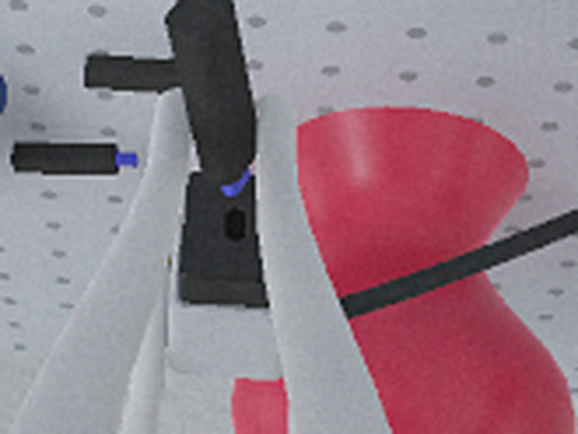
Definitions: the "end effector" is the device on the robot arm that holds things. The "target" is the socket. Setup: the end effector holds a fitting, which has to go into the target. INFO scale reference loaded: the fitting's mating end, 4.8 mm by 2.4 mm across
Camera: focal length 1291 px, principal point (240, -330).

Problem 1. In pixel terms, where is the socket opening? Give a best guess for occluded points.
(235, 223)

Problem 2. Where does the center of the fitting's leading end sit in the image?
(237, 182)

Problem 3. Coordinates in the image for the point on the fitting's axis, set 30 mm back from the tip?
(204, 31)

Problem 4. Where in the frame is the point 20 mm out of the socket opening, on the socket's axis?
(241, 138)

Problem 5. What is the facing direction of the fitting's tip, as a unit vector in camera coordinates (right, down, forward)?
[0.14, 0.84, 0.53]

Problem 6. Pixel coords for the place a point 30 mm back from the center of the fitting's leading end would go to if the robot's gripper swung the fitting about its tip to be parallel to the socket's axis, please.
(246, 29)

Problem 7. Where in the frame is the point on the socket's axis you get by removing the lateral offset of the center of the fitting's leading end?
(242, 121)

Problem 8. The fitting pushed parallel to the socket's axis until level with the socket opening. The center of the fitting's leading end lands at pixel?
(230, 284)

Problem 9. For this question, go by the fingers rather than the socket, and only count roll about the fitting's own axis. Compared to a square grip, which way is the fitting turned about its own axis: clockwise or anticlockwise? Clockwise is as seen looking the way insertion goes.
clockwise

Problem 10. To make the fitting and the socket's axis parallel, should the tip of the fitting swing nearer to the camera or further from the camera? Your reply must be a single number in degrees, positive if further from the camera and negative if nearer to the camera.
-1

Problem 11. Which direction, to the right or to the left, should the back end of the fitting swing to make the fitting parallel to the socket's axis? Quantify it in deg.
right, 10 degrees

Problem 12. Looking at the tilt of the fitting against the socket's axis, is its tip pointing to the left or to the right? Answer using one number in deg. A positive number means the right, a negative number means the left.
10

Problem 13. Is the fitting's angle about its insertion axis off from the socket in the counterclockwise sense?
No.

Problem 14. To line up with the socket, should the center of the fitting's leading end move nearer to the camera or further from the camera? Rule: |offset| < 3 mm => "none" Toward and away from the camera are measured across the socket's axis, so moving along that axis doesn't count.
further

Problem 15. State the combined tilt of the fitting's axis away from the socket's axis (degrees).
10 degrees
